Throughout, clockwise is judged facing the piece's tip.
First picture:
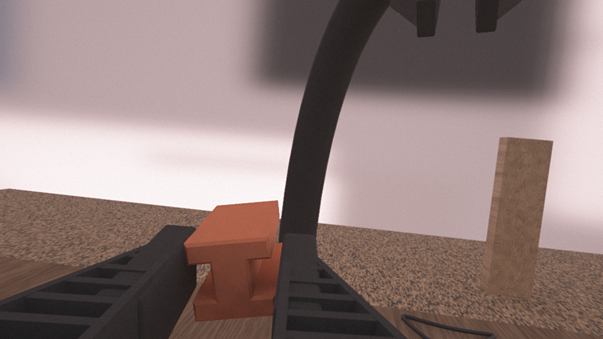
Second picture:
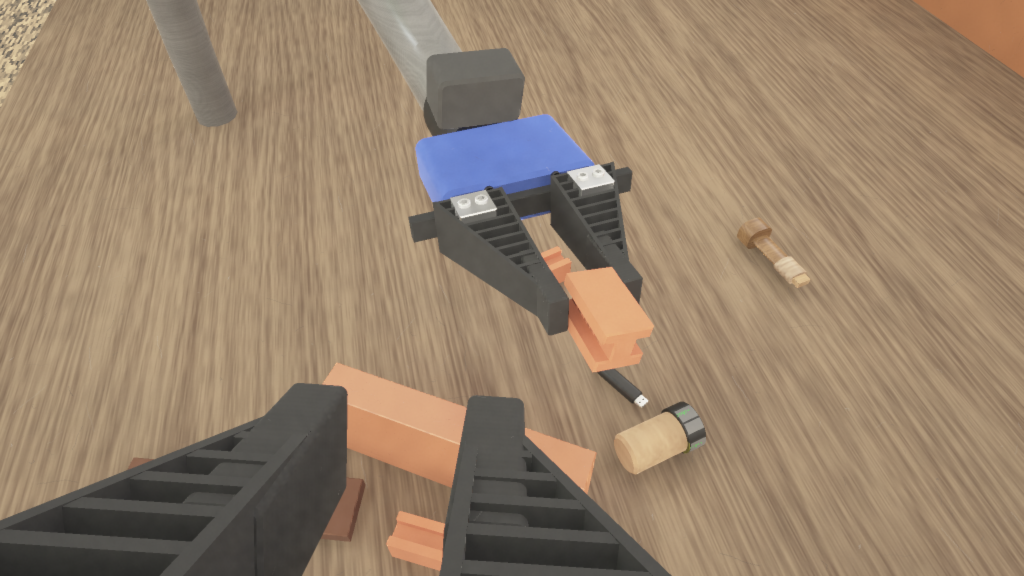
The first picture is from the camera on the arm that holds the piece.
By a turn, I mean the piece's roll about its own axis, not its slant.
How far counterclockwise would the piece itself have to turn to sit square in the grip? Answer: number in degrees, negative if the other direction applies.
9
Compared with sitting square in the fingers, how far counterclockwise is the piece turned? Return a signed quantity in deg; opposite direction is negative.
-9
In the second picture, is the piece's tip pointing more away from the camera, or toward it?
Toward
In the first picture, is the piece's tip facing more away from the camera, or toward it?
Away
